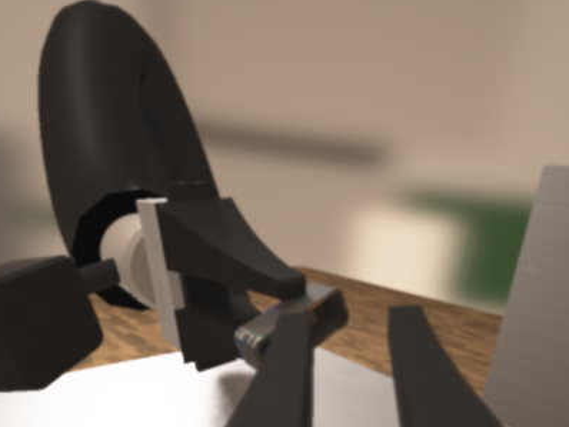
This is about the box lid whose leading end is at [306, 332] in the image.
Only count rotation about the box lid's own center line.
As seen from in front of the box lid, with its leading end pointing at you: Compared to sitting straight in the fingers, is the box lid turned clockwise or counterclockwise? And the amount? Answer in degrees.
counterclockwise, 17.6°

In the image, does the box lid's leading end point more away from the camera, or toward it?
toward

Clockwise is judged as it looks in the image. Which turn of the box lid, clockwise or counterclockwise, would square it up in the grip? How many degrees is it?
clockwise, 17.6°

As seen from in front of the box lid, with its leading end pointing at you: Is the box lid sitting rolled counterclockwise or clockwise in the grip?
counterclockwise
